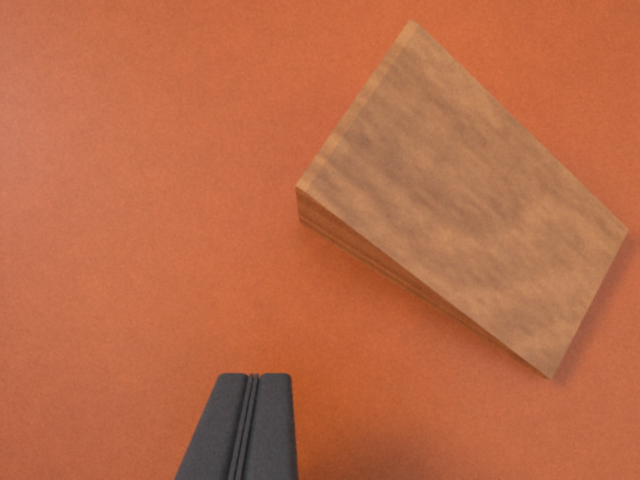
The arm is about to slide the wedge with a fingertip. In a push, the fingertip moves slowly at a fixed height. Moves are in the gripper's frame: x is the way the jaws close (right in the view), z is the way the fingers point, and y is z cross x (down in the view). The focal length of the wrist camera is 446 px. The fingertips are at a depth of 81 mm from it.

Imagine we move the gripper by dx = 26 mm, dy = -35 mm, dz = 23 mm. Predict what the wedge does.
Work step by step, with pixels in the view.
The push goes from [257, 424] to [391, 204].
In the view, it goes mostly up.
The center of mass is at [440, 196]. Projected to the push's height, it's at [444, 192].
The push's line passes left of the center of mass.
Pushing up, left of the center of mass, turns it clockwise.
Answer: It slides, and turns clockwise by about 20° (seen from above).

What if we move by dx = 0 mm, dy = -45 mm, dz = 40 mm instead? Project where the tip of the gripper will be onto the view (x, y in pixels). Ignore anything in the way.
[268, 136]

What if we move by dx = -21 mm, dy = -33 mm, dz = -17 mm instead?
[55, 319]
